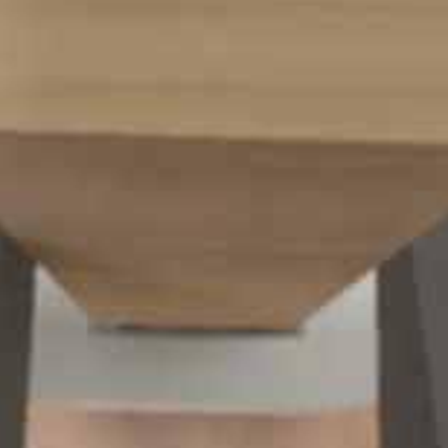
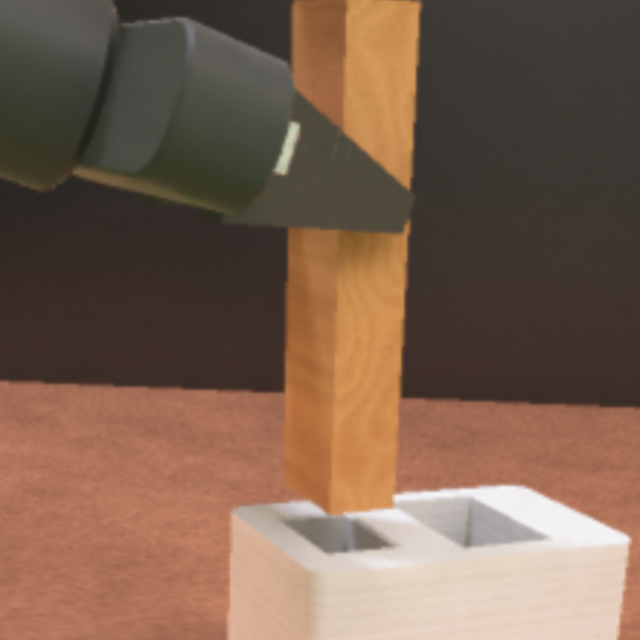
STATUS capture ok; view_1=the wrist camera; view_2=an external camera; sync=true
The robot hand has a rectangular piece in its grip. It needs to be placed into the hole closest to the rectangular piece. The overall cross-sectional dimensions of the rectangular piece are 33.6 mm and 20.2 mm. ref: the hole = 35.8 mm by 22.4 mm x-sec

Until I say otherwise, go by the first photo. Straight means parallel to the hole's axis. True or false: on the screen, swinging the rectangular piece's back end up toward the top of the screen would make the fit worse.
False

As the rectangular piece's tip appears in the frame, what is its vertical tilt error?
Tip tilted up
